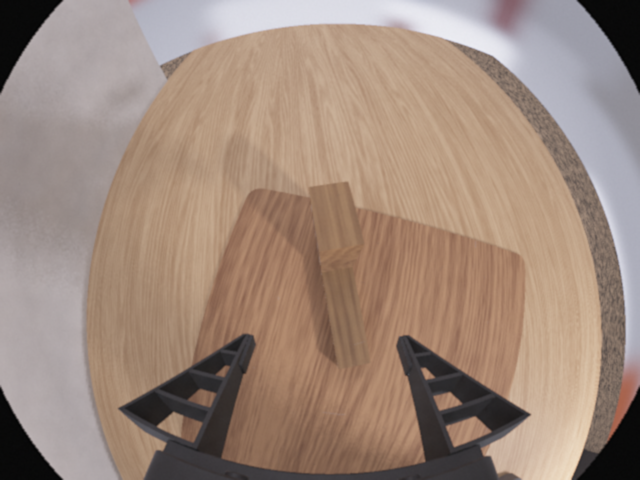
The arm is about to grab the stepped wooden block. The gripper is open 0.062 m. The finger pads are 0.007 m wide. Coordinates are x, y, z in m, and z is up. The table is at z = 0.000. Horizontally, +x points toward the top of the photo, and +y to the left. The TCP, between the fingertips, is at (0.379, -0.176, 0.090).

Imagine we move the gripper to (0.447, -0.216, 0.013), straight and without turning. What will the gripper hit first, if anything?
The stepped wooden block
